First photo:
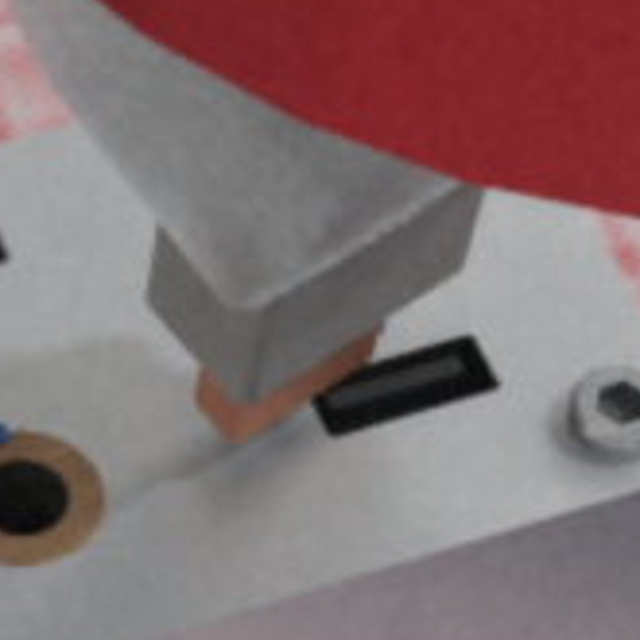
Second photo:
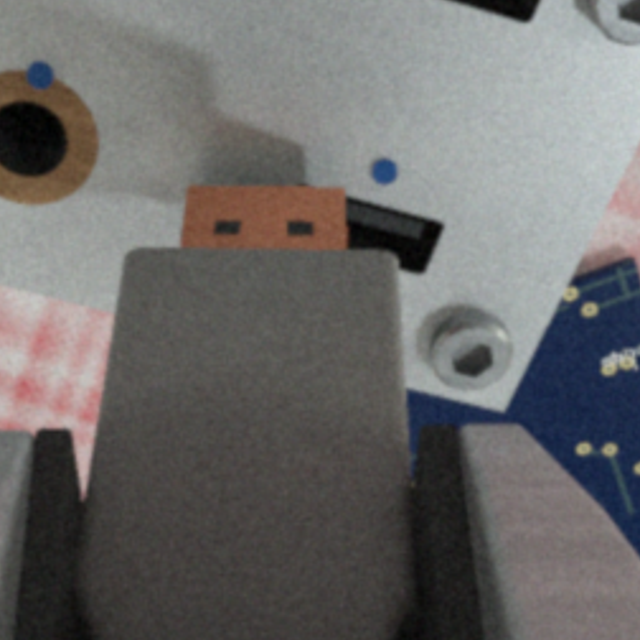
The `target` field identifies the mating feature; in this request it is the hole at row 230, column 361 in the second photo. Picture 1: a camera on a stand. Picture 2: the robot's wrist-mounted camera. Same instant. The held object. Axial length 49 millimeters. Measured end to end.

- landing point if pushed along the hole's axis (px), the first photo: (279, 407)
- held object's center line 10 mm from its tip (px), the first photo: (301, 300)
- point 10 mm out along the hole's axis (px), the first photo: (416, 294)
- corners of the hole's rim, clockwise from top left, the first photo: (300, 382), (472, 332), (502, 388), (330, 439)
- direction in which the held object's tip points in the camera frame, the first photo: [-0.04, 0.48, 0.88]
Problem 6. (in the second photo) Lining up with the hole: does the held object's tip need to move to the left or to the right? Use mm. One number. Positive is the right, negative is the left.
7.4
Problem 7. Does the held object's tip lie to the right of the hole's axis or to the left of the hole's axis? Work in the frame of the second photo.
left
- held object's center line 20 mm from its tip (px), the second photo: (257, 379)
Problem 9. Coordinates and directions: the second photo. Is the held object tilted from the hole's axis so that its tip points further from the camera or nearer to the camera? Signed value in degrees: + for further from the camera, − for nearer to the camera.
-5.9
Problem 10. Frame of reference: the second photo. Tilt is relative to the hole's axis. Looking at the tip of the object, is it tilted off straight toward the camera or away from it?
Toward
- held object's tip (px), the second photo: (265, 210)
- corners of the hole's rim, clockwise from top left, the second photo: (296, 181), (446, 223), (423, 276), (277, 237)
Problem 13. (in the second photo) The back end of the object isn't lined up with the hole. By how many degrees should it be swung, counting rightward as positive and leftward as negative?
+2.5°
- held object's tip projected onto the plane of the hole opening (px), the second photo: (265, 191)
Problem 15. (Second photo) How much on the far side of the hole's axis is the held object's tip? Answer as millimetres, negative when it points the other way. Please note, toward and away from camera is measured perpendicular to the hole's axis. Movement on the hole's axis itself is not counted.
-4.1
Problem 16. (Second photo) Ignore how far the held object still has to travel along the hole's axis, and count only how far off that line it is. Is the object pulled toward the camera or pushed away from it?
pulled
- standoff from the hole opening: 3.1 mm
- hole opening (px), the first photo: (401, 385)
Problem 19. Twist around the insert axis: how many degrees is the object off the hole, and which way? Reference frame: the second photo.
16.8°, counterclockwise
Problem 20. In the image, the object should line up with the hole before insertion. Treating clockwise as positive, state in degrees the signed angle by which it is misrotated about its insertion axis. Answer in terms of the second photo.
-16.8°
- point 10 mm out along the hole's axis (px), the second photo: (369, 295)
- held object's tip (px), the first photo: (283, 379)
